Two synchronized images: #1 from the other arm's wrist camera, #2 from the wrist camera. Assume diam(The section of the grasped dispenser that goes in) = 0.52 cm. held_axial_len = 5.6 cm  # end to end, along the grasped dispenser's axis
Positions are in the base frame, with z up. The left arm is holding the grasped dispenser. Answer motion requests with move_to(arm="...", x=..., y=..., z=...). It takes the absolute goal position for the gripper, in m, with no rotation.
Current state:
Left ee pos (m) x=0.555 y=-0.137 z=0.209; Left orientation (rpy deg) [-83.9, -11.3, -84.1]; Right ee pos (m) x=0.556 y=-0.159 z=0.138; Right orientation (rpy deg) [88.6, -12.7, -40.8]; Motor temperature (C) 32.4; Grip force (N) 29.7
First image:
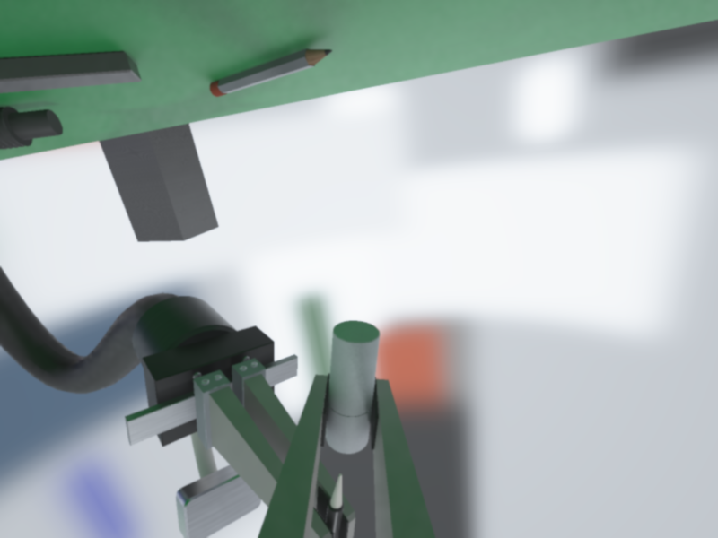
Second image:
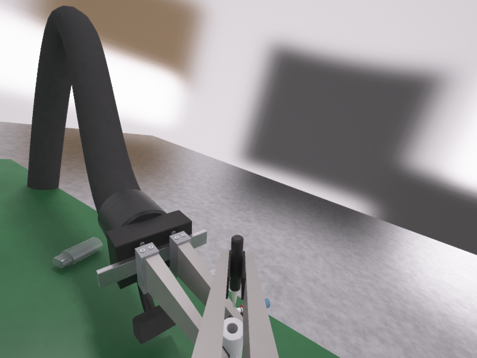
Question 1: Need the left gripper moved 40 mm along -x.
move_to(arm="left", x=0.515, y=-0.137, z=0.209)

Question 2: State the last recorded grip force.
29.7 N
